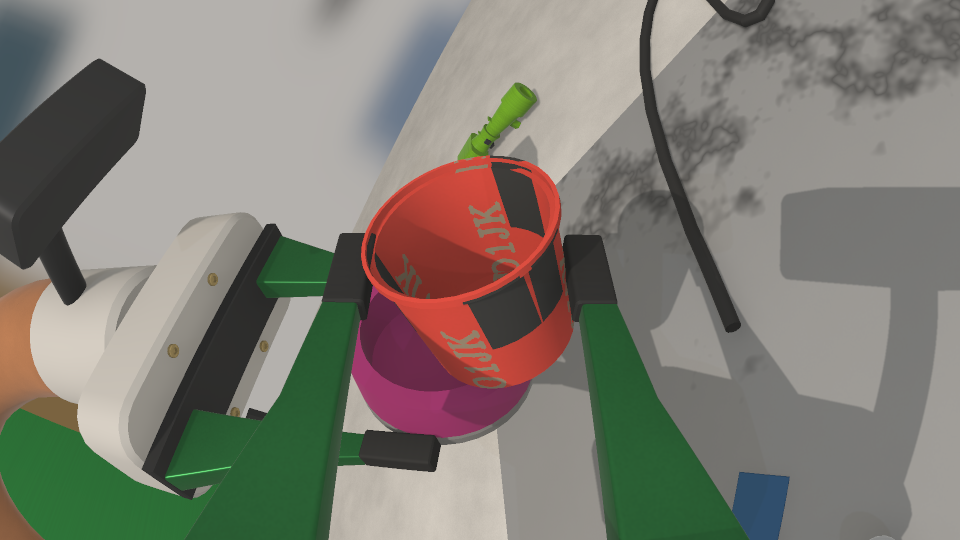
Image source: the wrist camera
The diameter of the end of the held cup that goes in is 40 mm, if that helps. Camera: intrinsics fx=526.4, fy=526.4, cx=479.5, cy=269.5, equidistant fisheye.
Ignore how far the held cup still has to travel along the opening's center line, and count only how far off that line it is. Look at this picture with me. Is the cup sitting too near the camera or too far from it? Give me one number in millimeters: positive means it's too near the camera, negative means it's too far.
+7.6 mm

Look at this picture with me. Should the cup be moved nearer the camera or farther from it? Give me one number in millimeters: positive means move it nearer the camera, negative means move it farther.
-7.6 mm

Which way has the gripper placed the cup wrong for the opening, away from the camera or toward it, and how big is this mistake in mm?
Toward the camera, 7.6 mm.

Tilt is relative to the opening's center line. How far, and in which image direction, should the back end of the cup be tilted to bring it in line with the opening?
13° to the right

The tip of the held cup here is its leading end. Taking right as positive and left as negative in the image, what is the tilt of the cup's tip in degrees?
13°

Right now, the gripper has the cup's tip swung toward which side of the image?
Right

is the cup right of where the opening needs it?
yes

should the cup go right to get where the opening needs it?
no

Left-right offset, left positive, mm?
-18.3 mm
